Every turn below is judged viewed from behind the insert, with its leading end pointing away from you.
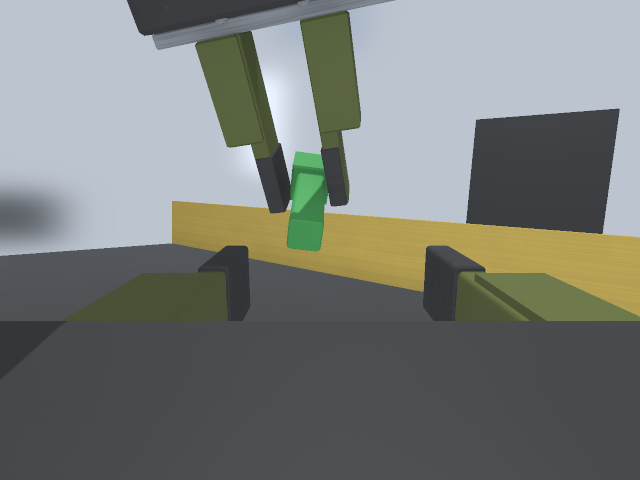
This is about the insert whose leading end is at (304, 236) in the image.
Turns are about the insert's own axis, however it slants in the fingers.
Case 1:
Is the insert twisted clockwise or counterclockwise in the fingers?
Counterclockwise
